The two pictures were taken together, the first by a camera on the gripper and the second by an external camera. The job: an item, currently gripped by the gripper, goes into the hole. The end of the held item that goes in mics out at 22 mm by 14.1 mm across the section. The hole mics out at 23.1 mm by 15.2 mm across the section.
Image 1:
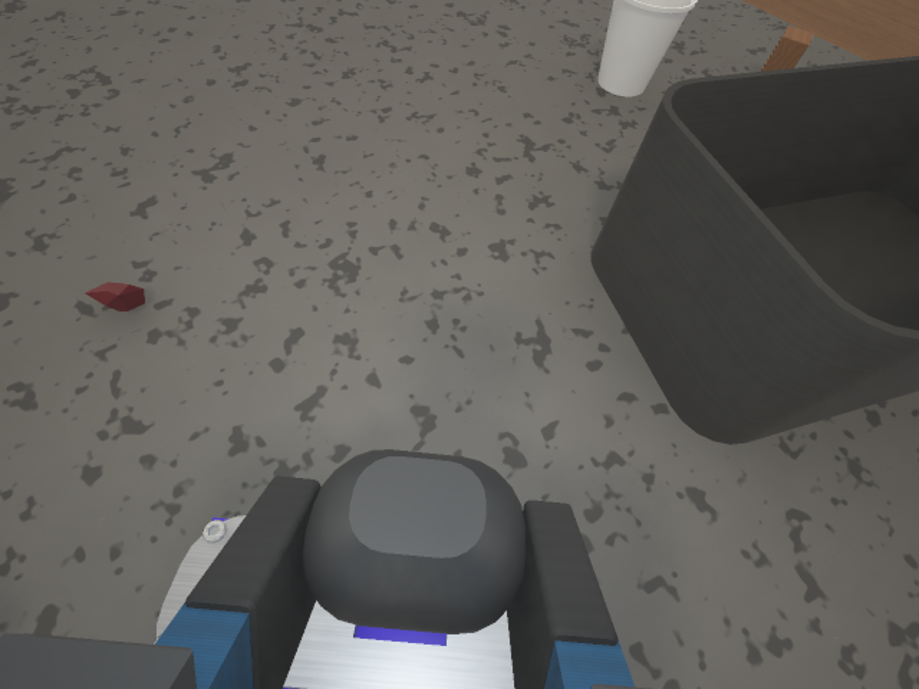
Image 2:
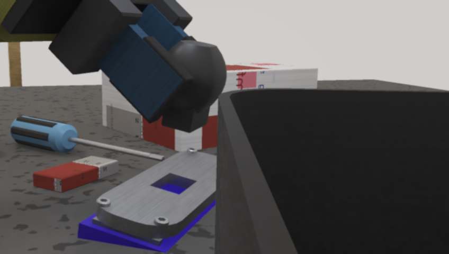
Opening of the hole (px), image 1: (404, 606)
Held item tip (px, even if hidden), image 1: (416, 572)
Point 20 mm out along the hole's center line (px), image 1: (402, 588)
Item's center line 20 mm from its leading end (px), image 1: (417, 542)
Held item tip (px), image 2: (184, 125)
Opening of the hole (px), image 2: (174, 183)
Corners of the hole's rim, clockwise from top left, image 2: (149, 185), (169, 172), (197, 181), (179, 194)
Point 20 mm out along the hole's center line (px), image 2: (181, 143)
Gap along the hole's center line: 30.0 mm
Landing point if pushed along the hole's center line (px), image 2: (174, 185)
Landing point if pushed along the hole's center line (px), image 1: (416, 602)
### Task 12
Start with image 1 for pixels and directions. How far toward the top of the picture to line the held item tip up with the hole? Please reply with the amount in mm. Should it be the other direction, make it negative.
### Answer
-0.9
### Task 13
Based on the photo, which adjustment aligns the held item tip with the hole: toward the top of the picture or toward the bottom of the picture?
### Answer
Down
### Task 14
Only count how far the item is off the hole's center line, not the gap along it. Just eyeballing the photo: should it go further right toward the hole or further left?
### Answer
It should go further left.
